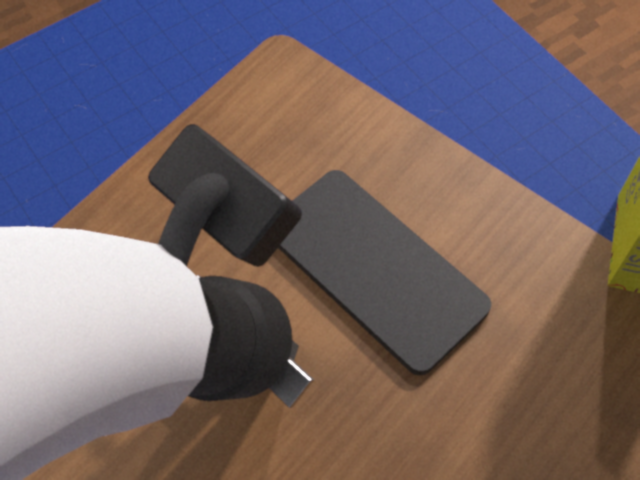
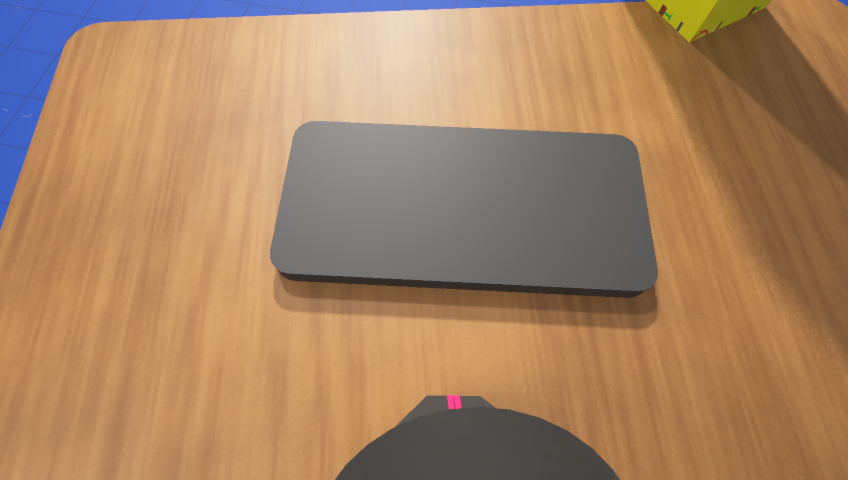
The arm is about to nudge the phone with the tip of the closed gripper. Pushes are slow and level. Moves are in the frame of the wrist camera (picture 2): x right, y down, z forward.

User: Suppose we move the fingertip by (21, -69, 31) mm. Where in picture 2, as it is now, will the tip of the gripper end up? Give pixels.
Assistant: (501, 199)

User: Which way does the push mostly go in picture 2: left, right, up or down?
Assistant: up

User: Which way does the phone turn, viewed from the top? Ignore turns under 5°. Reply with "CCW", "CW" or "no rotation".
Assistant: CCW
